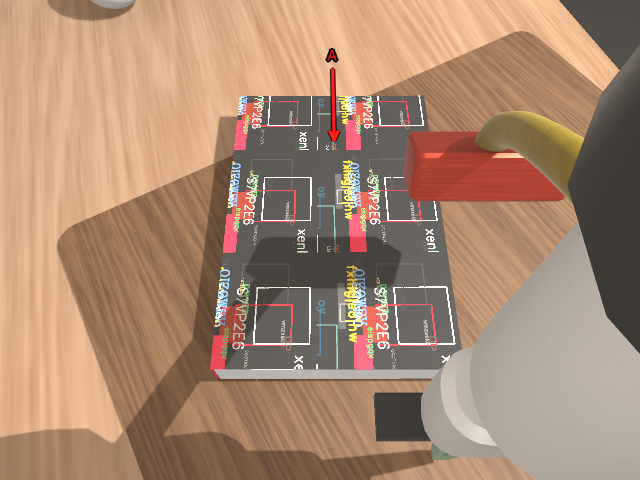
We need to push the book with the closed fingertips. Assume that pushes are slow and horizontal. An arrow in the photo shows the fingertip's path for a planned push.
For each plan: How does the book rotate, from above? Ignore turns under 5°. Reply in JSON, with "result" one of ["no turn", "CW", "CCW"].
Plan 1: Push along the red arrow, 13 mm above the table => {"result": "no turn"}
